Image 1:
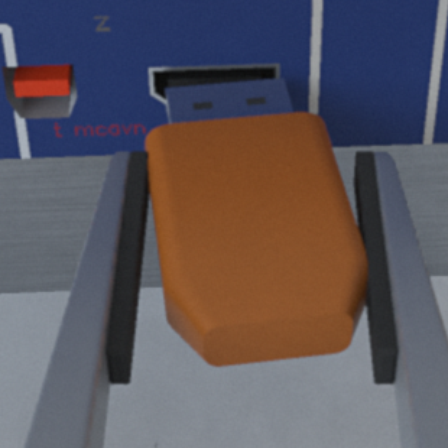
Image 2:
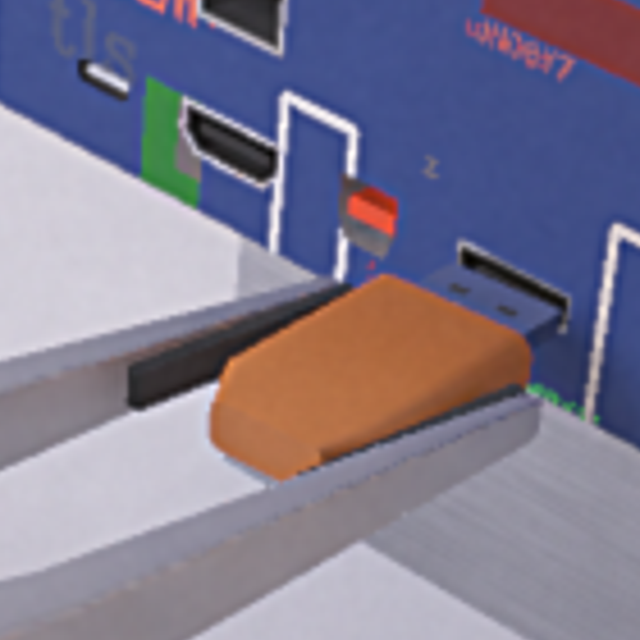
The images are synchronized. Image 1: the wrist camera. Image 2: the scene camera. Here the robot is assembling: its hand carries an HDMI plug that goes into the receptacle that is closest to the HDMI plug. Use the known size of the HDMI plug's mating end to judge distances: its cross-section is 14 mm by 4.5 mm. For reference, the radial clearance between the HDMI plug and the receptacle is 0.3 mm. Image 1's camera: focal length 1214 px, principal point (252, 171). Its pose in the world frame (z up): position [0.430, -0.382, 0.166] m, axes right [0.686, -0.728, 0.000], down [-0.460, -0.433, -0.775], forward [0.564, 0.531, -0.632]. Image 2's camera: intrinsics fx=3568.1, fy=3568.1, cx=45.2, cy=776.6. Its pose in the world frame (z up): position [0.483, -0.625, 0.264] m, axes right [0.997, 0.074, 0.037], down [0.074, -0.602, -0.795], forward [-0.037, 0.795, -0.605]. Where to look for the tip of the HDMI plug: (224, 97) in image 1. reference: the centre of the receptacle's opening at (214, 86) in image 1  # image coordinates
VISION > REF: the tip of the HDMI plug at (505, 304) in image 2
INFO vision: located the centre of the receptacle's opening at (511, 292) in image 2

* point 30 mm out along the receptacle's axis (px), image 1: (224, 257)
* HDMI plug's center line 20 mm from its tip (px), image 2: (385, 376)
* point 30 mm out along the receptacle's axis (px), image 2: (309, 387)
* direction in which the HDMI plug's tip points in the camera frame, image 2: [0.68, -0.44, 0.59]
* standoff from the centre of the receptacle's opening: 2.1 mm
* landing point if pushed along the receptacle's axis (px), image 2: (519, 298)
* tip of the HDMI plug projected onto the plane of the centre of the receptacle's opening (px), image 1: (224, 87)
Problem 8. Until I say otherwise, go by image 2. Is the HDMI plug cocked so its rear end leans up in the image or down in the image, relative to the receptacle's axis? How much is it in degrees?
4.0° down
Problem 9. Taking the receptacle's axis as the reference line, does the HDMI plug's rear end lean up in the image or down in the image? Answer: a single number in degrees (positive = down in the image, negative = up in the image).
4.0
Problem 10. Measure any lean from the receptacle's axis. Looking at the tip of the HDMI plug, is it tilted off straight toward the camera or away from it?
Away
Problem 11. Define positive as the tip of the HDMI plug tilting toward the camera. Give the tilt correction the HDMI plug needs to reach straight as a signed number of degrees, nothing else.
3.4
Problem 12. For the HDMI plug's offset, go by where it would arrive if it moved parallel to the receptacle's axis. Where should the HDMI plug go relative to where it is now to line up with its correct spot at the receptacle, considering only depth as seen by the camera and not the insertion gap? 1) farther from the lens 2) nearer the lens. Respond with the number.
1
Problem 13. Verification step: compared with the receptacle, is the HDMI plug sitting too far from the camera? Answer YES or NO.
NO
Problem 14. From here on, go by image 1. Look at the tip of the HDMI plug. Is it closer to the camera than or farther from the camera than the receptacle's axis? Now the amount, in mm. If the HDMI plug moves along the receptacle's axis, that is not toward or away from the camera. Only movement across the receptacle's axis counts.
0.2 mm farther
